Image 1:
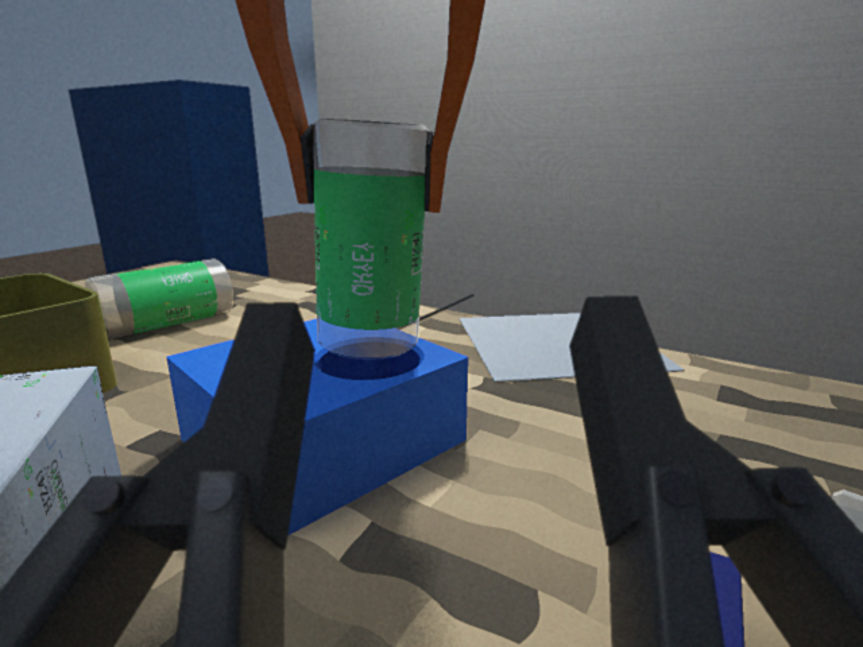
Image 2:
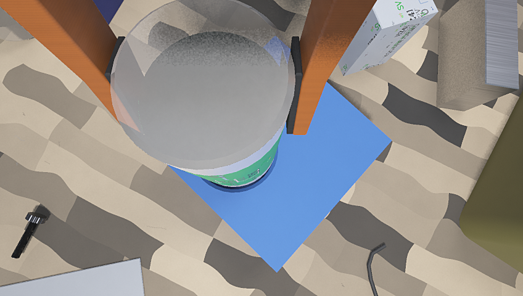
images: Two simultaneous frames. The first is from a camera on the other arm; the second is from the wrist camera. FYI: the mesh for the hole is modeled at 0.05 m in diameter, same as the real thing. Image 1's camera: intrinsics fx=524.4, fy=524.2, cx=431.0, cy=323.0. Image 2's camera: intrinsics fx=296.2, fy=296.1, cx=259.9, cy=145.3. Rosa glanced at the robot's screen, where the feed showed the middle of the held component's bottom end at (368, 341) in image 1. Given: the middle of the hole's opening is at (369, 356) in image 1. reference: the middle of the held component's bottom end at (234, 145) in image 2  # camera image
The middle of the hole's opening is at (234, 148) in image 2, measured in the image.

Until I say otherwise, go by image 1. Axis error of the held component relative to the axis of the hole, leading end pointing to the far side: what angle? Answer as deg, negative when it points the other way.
0.7

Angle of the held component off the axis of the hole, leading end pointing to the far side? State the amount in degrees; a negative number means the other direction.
0.7

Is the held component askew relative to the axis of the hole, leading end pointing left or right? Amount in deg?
3.2 degrees left

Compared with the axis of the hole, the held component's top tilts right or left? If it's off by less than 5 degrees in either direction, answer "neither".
neither

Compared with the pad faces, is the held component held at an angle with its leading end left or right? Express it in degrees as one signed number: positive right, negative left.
0.0
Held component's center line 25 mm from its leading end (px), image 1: (368, 291)
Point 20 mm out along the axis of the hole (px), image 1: (367, 317)
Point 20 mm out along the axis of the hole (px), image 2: (233, 141)
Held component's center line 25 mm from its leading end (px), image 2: (230, 136)
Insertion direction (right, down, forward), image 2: [-0.06, 0.18, 0.98]
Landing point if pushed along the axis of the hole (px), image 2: (235, 147)
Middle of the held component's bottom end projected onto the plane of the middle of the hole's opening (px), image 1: (368, 356)
